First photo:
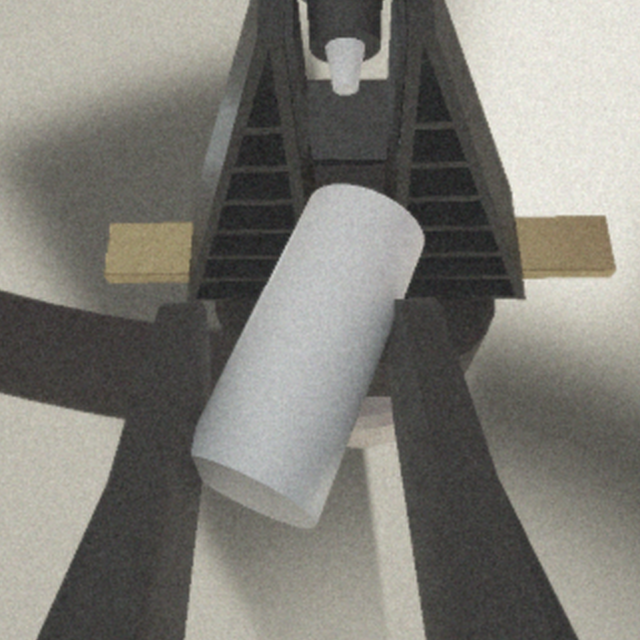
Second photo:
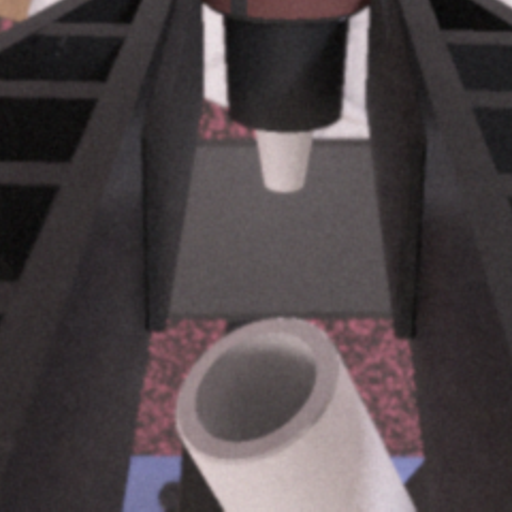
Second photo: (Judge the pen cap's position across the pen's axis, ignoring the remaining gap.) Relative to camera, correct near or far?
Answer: Far
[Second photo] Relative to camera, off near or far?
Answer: Near
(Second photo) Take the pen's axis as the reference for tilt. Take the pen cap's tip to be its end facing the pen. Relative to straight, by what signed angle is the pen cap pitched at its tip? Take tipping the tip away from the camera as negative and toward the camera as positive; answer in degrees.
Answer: +17°
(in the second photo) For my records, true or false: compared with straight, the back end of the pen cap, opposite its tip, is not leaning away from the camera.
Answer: False
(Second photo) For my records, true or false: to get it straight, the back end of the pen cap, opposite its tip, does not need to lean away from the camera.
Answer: True
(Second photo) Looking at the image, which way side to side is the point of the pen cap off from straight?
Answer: Left
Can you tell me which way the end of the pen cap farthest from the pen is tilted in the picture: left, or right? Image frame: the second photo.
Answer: Right
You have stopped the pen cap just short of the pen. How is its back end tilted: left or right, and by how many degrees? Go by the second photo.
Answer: Right, 22°
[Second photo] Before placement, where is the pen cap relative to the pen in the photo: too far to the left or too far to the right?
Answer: It's too far to the left.
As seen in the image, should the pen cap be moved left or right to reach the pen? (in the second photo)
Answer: Right
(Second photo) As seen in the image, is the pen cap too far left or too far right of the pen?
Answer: Too far left
